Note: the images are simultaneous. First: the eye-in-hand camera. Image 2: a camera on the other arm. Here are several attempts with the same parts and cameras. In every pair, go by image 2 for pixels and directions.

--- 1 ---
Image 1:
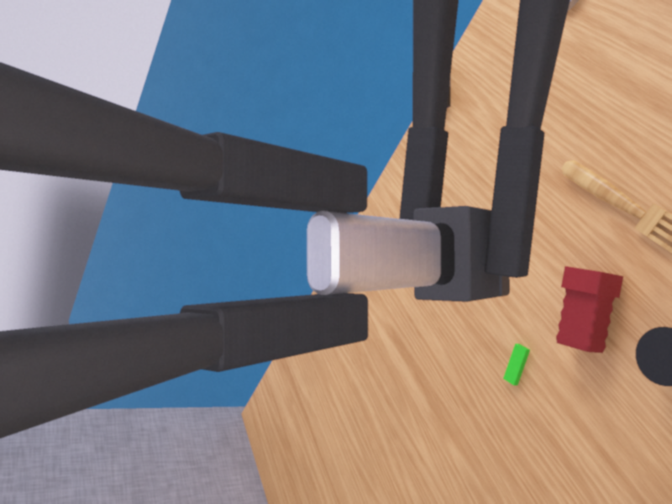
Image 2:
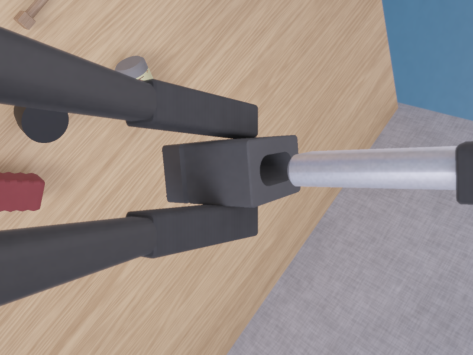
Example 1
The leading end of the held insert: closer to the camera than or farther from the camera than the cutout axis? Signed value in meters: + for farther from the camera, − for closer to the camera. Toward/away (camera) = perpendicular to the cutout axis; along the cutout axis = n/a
0.0000
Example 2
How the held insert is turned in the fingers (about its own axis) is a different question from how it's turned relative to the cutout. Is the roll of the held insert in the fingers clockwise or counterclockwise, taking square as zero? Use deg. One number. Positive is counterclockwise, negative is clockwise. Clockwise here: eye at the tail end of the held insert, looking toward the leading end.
0.0
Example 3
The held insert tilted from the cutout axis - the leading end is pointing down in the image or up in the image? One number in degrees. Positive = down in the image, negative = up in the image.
0.0
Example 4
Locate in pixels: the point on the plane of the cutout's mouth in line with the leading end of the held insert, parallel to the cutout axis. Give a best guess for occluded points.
(277, 168)

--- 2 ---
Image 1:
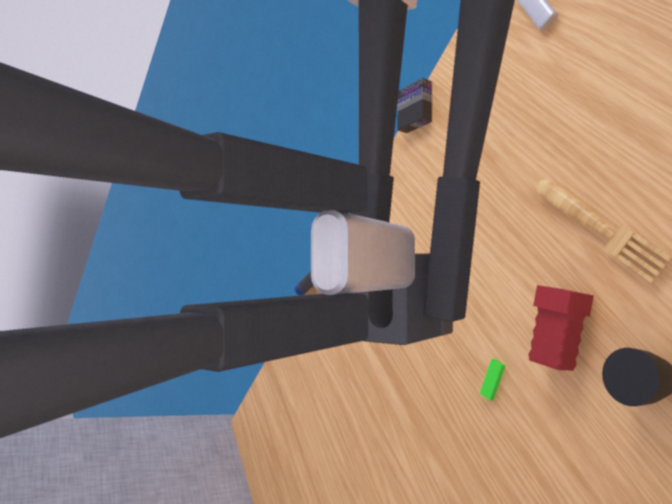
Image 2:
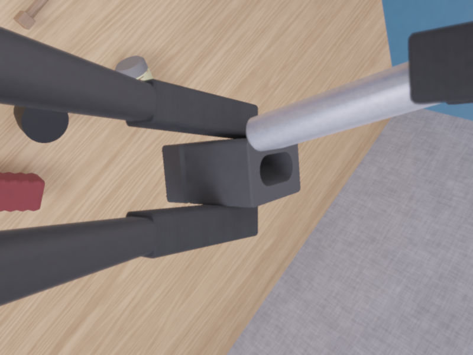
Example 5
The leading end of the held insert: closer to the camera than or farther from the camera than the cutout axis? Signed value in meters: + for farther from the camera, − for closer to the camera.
-0.0125
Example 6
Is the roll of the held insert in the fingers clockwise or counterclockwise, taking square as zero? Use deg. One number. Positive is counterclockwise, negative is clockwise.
-0.1
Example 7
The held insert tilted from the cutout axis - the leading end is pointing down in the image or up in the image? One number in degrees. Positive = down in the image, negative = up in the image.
11.3
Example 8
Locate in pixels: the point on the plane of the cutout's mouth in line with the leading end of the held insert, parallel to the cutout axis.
(249, 135)
